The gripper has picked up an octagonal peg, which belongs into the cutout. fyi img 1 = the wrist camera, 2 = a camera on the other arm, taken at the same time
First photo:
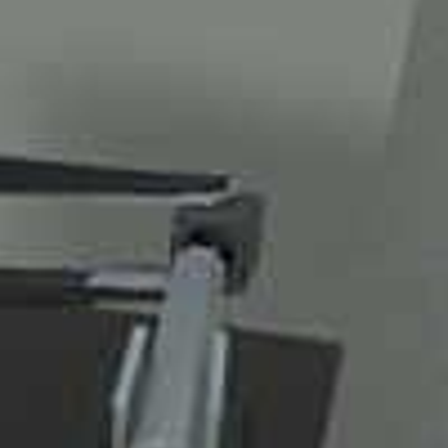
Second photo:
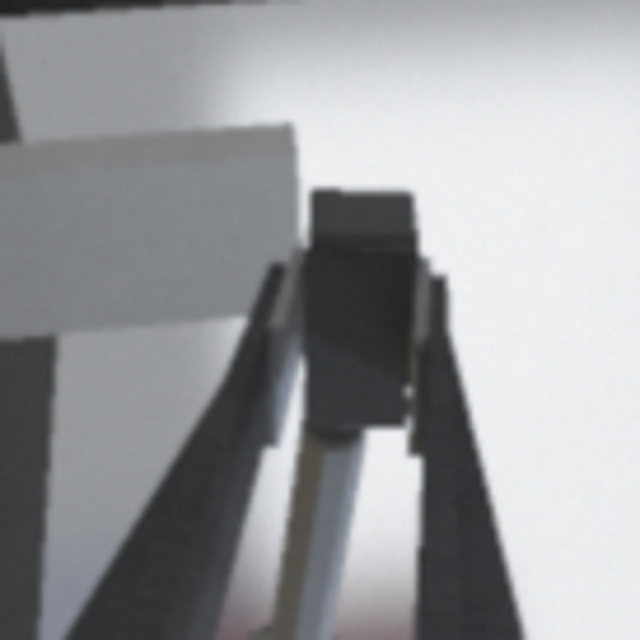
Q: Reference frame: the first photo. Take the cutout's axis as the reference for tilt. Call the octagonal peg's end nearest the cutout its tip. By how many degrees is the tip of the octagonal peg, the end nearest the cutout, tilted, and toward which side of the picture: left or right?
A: 6° to the left
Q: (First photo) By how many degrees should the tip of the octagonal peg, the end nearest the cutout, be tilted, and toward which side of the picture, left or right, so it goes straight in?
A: 6° to the right
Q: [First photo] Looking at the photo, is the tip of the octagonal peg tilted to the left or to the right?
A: To the left.
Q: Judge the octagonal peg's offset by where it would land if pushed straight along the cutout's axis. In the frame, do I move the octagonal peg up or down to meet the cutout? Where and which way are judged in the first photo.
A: up
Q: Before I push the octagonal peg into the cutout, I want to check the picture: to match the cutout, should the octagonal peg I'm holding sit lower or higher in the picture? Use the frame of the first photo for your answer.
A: higher
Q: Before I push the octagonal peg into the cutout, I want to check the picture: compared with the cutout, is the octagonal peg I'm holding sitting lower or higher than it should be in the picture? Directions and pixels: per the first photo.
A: lower
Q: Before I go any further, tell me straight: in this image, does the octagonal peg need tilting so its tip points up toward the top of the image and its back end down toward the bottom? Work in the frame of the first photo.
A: No
